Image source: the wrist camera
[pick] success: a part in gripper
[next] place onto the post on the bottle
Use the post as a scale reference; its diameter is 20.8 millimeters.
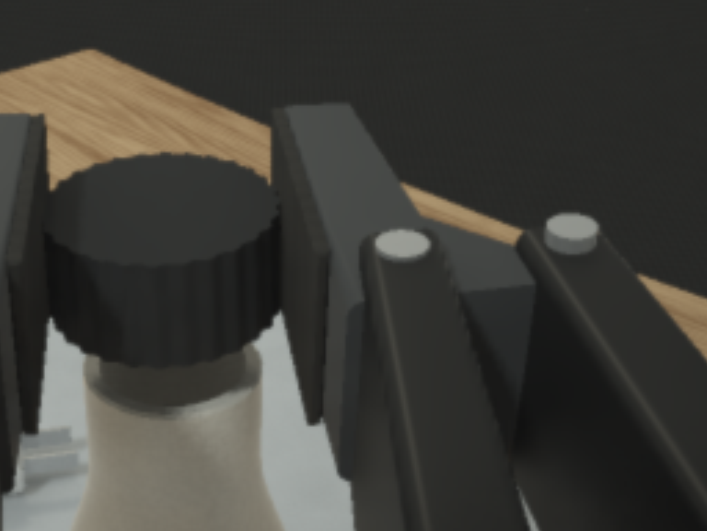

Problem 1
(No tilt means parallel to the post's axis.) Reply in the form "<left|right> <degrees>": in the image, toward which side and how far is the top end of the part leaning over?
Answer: left 2
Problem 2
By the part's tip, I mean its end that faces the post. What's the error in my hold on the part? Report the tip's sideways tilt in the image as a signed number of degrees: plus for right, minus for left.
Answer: 2°
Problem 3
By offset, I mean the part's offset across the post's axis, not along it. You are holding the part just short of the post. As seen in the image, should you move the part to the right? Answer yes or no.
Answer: Yes
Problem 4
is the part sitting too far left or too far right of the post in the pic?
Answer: too far left
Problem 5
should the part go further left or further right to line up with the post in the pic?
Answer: further right
